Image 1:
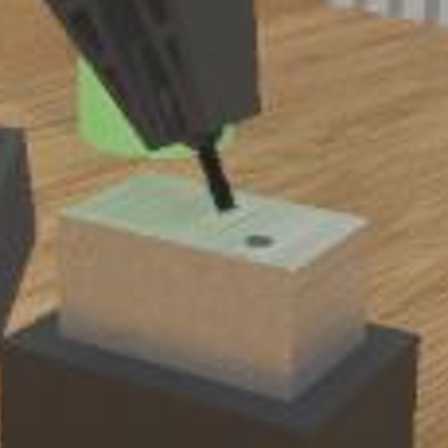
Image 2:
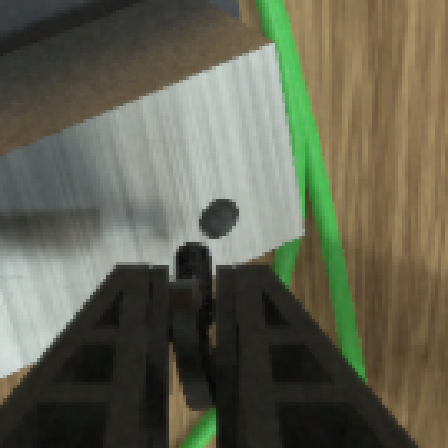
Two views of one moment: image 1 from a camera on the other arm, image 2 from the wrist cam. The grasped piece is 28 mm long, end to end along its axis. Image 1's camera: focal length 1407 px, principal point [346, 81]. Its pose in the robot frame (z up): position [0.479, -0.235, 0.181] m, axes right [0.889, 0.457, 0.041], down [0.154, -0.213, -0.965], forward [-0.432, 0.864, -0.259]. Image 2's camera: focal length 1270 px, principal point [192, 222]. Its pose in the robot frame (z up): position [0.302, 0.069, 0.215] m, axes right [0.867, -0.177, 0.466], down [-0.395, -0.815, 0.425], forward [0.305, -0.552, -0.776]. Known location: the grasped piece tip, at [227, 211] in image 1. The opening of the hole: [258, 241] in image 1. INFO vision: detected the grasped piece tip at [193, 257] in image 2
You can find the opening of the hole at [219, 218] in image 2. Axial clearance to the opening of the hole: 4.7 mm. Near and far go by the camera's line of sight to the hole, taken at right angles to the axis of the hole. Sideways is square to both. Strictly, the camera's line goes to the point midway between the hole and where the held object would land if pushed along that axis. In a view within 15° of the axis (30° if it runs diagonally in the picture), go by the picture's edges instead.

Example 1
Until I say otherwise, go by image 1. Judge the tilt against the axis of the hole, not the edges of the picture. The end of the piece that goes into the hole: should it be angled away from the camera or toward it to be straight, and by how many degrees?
Away from the camera, 20°

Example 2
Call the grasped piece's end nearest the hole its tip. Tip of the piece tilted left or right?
Right

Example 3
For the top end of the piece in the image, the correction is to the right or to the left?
right

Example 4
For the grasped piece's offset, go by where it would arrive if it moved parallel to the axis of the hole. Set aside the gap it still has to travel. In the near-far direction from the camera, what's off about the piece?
It's too far from the camera.

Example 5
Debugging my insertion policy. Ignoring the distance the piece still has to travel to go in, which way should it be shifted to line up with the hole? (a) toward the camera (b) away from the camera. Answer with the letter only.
a

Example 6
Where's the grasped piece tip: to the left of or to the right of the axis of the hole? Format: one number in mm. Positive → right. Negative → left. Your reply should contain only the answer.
-6

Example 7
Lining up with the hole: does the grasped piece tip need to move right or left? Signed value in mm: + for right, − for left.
6
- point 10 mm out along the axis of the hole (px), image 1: [260, 190]
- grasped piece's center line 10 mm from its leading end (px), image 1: [210, 160]
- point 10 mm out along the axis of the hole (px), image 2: [256, 251]
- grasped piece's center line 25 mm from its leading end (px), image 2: [193, 369]
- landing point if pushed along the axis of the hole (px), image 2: [176, 241]
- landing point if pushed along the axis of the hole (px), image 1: [226, 234]
